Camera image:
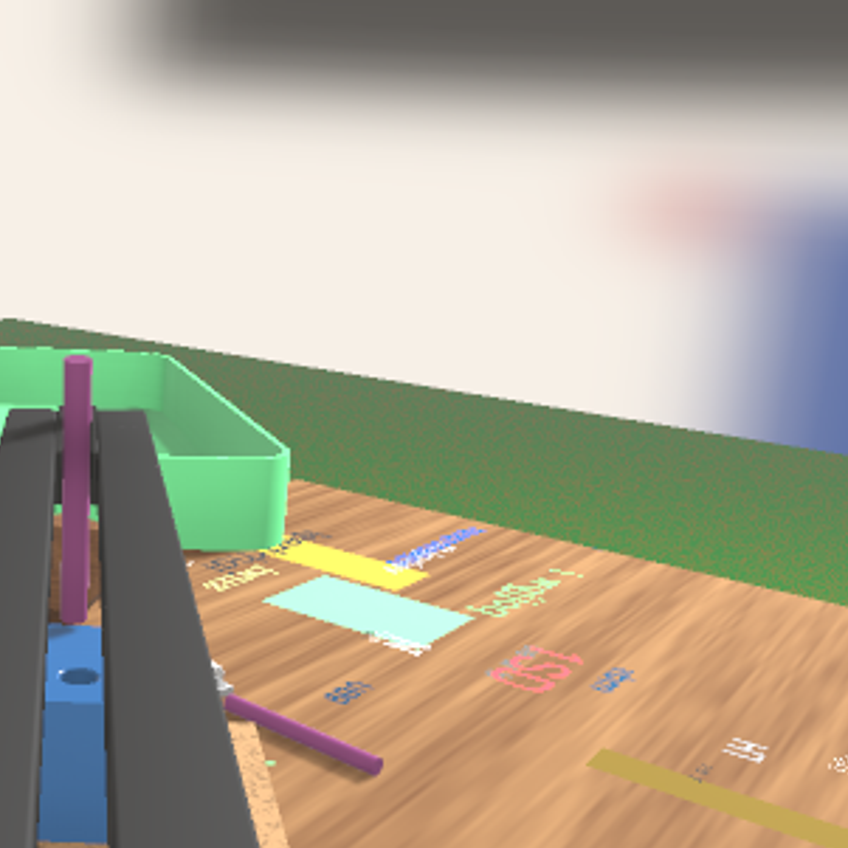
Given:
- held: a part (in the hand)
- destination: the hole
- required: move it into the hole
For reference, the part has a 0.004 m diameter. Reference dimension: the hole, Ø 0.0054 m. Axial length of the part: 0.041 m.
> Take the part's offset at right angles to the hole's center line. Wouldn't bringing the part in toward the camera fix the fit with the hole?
Yes
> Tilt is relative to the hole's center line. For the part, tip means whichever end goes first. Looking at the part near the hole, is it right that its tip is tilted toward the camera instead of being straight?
No
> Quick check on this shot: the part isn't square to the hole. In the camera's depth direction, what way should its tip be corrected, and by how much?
Toward the camera, 9°
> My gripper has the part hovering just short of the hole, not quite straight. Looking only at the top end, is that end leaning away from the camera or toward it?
Toward the camera.
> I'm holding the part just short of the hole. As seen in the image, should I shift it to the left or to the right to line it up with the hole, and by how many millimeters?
To the right, 1 mm
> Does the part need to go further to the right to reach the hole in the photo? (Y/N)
Y
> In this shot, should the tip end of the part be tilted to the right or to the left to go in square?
It should be tilted to the left.
